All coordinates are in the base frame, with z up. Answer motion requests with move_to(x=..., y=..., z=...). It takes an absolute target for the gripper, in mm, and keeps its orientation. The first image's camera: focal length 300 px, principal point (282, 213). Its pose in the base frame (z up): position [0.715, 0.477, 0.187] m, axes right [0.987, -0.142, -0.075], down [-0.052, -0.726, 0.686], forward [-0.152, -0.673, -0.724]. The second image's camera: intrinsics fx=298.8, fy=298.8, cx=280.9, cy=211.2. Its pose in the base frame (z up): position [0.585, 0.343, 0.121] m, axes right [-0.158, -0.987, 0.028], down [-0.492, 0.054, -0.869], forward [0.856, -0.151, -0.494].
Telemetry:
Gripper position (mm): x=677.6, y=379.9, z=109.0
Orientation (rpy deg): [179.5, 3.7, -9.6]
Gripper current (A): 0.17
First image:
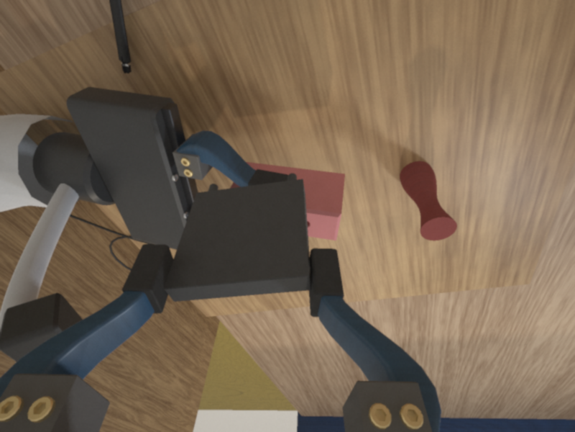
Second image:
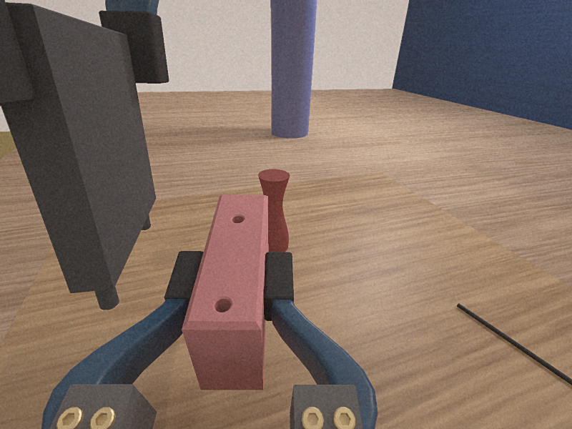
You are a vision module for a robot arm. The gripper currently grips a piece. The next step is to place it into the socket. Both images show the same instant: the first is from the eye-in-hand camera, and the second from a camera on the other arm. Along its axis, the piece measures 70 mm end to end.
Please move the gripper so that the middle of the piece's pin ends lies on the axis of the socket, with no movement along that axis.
move_to(x=681.1, y=345.8, z=110.3)
